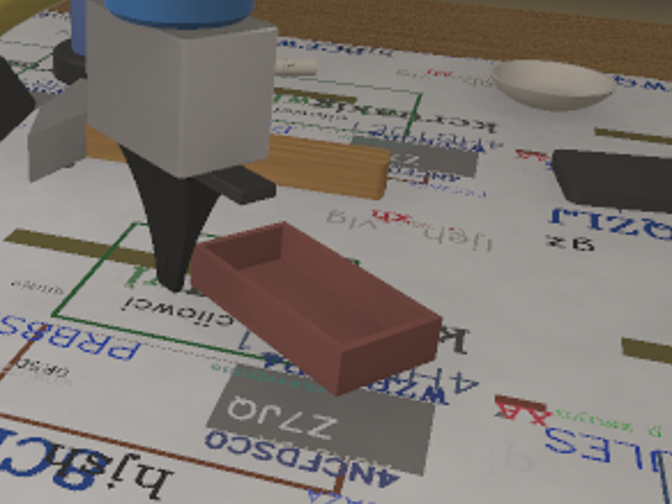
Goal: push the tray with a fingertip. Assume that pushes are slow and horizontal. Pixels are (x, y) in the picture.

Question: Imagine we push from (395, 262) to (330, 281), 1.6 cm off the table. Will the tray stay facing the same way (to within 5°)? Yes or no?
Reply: Yes
